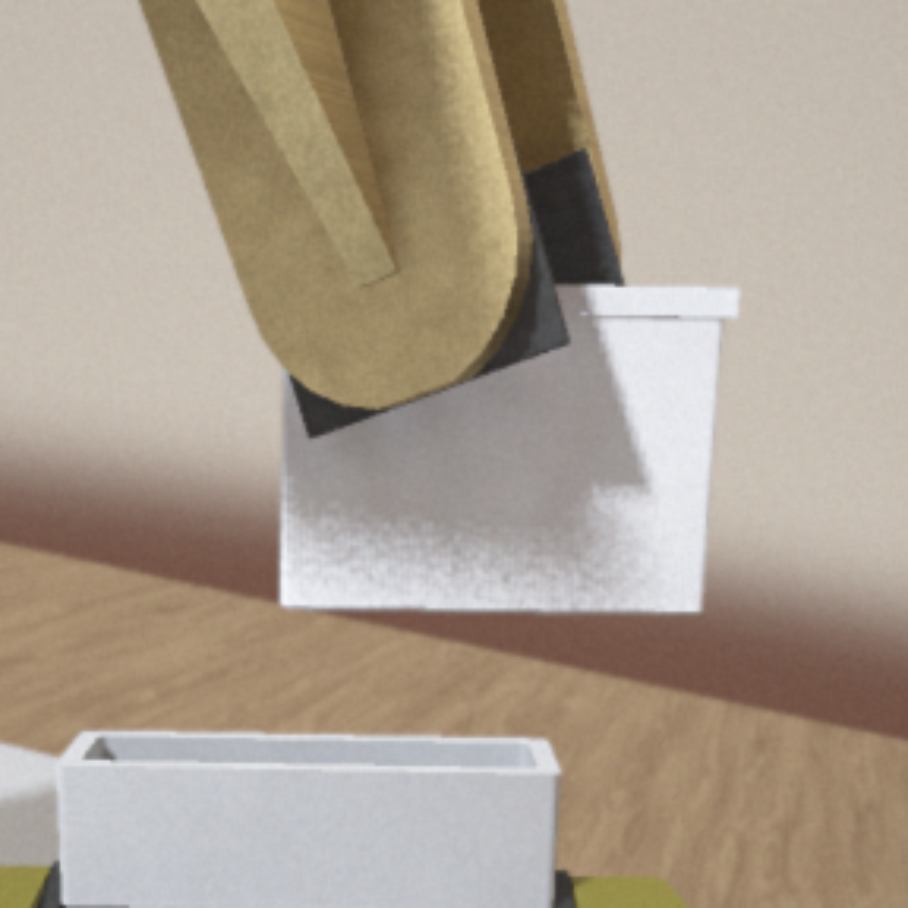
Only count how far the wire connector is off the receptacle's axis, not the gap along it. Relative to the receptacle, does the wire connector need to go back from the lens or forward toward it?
Forward toward the lens, 10 mm.

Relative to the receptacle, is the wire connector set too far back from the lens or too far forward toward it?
Too far back from the lens, 10 mm.

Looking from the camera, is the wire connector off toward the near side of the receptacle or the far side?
Far side

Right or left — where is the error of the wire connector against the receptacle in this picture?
Right
